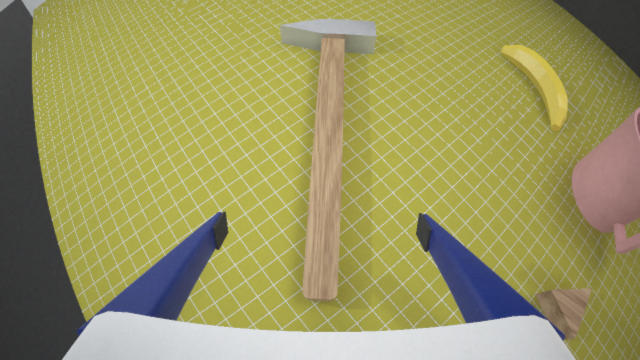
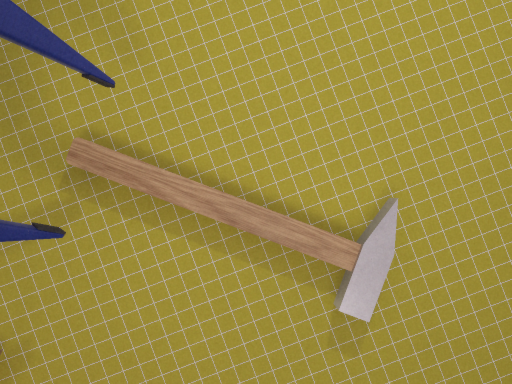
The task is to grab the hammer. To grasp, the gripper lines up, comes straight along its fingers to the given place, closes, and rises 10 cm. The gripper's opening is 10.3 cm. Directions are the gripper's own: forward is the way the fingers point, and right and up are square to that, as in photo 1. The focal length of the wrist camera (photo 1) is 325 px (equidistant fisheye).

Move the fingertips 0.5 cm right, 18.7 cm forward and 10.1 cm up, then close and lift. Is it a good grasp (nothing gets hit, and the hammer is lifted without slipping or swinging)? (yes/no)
yes

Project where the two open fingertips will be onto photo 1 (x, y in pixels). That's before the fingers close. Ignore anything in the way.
(278, 48) and (378, 50)
